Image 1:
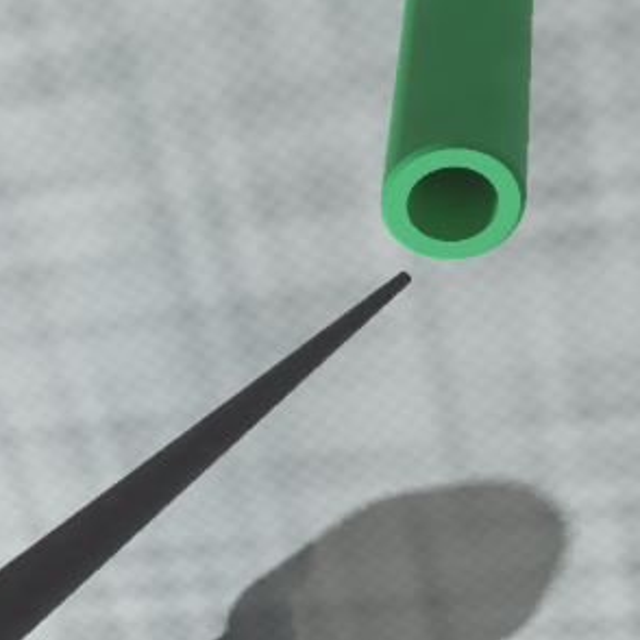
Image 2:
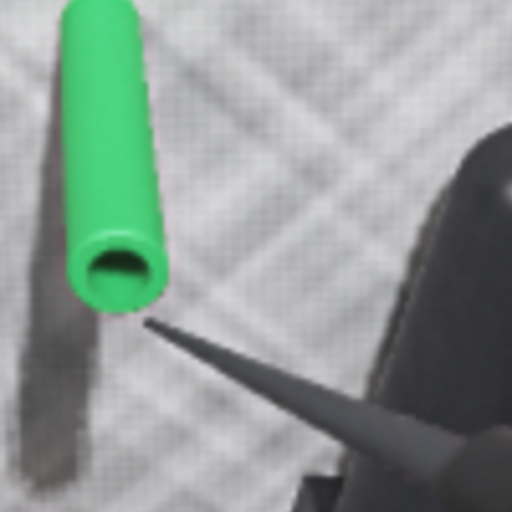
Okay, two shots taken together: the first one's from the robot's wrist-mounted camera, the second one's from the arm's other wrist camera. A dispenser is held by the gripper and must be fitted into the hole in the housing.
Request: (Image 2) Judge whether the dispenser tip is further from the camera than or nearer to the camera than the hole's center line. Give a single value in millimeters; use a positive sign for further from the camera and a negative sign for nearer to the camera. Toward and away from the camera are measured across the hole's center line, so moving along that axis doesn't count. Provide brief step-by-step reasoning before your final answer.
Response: Image 2: tip at (148, 322), hole at (118, 274)
Image 1: tip at (405, 277), hole at (452, 204)
Let g be the gap along the axis, d the offset away from image 2's camera, and s the offset to the right in image 2
s ≈ 2.4 mm
In image 2 it looks 4.6 mm out along the axis: 0.56 g + 0.83 d - 0.01 s = 4.6
In image 1 it looks 5.1 mm out along the axis: 0.51 g - 0.75 d - 0.43 s = 5.1
Solving: g = 10.1 mm, d = -1.3 mm
Answer: -1.3
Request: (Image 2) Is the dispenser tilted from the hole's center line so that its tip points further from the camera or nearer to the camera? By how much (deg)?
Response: 19 degrees further
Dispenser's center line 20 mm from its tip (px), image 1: (228, 423)
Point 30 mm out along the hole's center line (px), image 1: (432, 445)
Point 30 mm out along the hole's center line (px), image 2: (137, 473)
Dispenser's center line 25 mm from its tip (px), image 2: (286, 391)
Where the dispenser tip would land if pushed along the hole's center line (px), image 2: (141, 261)
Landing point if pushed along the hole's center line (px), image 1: (412, 203)
